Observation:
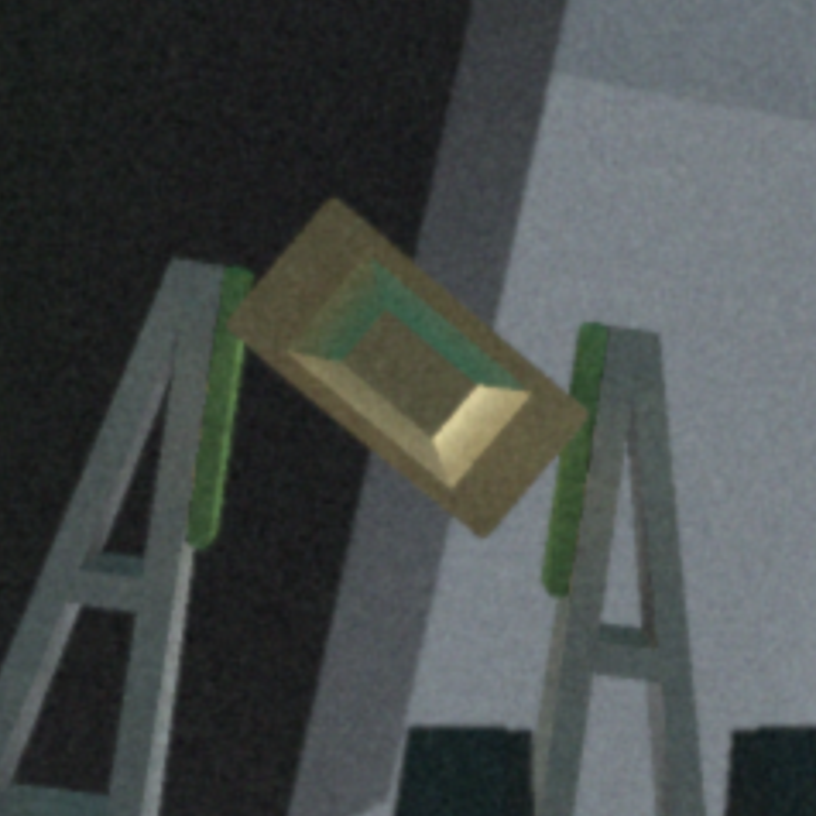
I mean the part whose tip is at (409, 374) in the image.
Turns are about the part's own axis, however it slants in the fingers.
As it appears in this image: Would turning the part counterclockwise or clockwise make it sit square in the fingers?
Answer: counterclockwise
